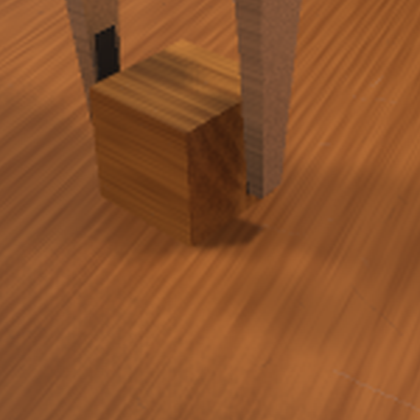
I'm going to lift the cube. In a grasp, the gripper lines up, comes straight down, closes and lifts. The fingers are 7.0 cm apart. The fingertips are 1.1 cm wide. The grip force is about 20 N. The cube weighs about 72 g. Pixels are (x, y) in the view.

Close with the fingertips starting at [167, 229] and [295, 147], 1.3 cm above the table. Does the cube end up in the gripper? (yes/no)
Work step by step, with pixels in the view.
Way in: clear.
The fingers overlap it by 3.7 cm from their tips.
Width at the pads: 4.8 cm
Once gripped, the pads press on it head-on.
Weight: about 72 g
Center of mass: [186, 139], 2.3 cm horizontally from the middle of where it's gripped
The pads can hold that.
Answer: yes
